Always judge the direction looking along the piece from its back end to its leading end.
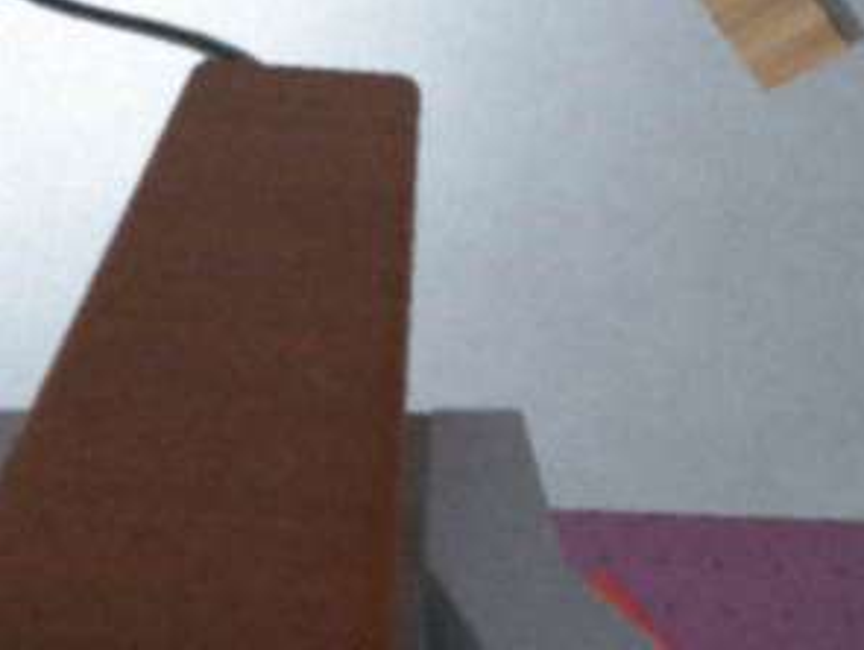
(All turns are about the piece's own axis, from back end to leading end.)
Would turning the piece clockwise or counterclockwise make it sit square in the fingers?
counterclockwise
